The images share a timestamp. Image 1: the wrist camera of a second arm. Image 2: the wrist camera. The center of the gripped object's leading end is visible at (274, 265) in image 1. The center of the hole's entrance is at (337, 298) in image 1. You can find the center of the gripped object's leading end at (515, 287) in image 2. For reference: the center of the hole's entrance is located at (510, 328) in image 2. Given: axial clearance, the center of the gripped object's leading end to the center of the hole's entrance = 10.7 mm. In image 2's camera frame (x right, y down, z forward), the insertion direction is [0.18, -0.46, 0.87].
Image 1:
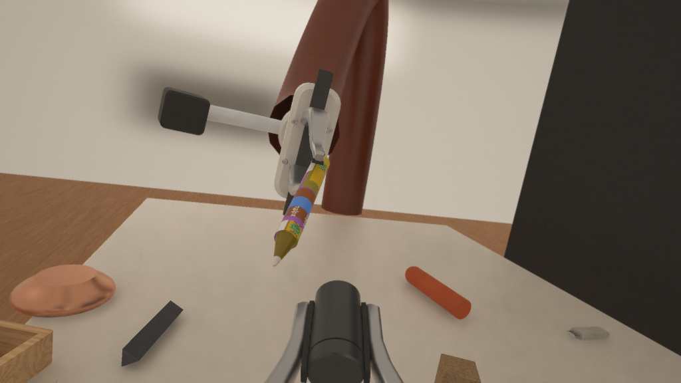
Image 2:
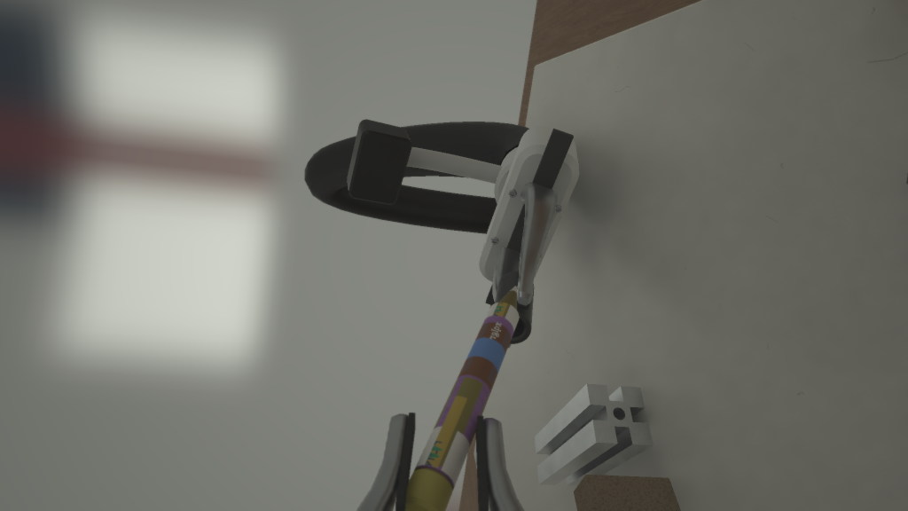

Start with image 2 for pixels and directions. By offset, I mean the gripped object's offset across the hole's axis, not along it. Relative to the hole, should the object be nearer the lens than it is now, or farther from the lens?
Farther
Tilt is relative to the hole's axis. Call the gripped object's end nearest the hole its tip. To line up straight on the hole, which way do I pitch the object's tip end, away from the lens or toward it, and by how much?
Away from the lens, 6°
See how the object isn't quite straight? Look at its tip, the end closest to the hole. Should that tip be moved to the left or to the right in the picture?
Left
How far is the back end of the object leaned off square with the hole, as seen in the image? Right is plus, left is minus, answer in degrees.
-10°
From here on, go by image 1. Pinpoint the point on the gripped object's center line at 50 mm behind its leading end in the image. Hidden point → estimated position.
(304, 199)
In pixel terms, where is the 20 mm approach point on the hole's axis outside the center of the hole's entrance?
(338, 267)
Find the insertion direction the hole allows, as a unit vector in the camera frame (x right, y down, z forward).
[-0.02, 0.41, -0.91]
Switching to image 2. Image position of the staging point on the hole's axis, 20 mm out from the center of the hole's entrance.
(506, 357)
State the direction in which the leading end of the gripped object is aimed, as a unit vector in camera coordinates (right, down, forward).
[0.34, -0.52, 0.78]
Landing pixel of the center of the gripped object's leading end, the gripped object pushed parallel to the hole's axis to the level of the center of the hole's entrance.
(517, 273)
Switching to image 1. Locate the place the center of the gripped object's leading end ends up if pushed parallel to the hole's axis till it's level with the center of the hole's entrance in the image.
(269, 282)
